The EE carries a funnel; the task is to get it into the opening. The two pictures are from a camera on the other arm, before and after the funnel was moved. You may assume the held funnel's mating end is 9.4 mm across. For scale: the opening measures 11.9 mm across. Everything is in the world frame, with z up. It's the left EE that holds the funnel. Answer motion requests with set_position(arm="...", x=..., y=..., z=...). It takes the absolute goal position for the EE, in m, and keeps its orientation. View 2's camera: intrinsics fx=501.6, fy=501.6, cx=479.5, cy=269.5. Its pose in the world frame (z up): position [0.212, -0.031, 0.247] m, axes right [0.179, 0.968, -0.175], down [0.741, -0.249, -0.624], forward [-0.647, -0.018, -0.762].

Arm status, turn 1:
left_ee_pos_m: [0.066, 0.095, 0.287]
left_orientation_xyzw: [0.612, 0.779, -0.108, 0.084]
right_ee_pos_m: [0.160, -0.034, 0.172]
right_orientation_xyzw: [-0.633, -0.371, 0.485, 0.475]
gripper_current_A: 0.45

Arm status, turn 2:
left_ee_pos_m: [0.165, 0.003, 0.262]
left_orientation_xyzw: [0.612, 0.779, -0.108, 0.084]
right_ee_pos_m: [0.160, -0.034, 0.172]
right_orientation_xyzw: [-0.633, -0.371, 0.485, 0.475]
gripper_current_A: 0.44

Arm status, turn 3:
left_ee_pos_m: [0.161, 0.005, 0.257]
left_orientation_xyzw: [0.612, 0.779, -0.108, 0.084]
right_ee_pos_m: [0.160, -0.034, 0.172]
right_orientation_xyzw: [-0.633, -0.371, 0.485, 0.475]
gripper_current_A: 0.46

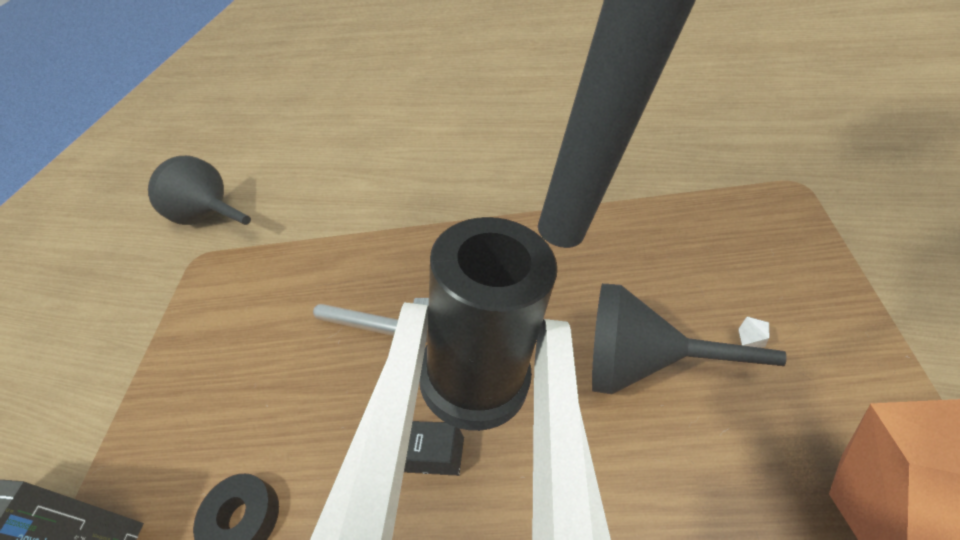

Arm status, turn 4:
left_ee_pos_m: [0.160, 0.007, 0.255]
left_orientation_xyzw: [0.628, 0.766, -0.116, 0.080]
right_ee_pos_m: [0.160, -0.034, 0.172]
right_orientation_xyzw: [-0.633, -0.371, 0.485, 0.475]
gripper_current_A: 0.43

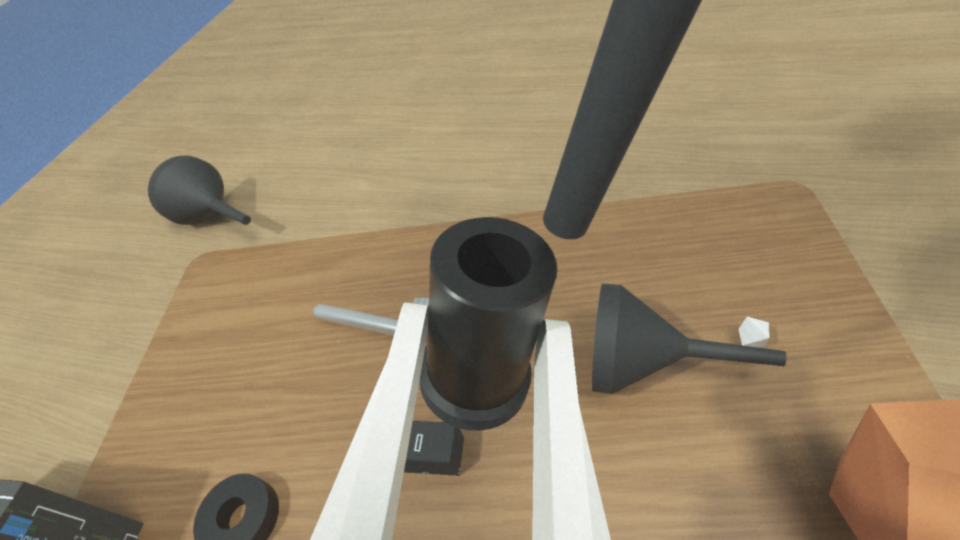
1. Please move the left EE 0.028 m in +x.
set_position(arm="left", x=0.188, y=0.007, z=0.255)
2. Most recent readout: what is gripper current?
0.43 A
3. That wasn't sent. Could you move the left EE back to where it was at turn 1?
set_position(arm="left", x=0.066, y=0.095, z=0.287)
